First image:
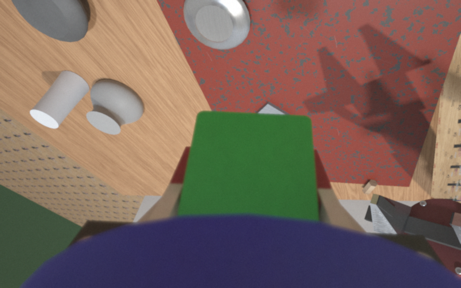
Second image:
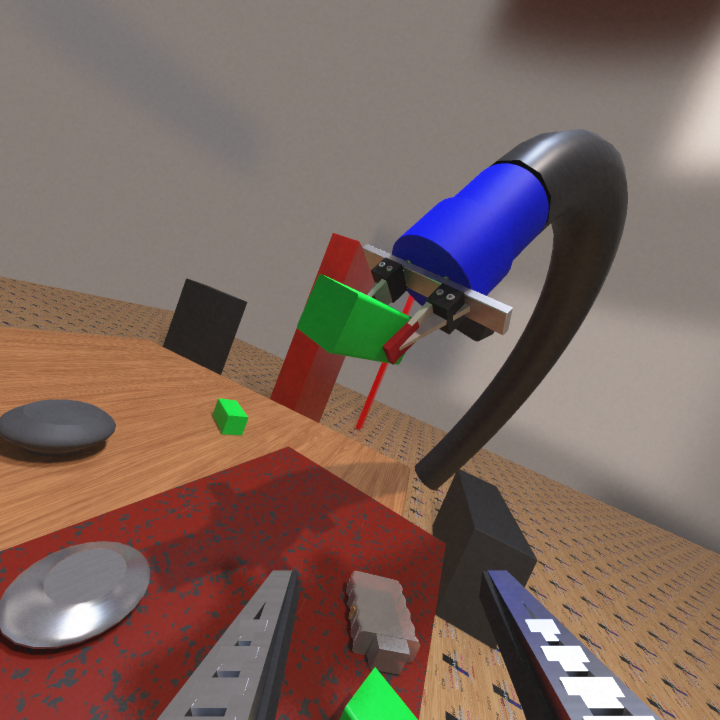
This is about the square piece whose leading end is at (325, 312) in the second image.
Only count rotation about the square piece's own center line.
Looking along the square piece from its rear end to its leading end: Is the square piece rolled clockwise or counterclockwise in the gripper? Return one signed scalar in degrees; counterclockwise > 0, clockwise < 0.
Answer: -2
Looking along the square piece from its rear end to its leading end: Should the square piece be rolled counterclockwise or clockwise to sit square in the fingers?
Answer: Counterclockwise
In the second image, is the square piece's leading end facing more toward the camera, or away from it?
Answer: Toward
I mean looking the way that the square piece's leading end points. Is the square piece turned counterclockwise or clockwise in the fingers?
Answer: Clockwise
